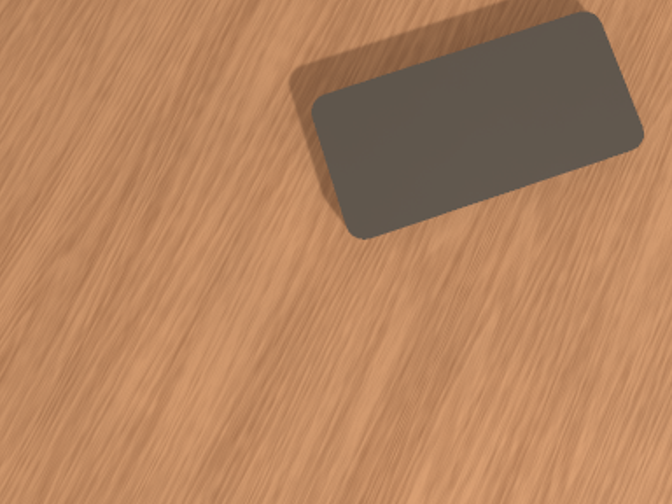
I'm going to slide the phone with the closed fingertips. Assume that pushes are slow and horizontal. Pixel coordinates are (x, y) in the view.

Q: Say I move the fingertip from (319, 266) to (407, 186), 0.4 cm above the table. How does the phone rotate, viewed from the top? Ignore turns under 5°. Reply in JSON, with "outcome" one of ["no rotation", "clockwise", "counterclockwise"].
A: {"outcome": "no rotation"}
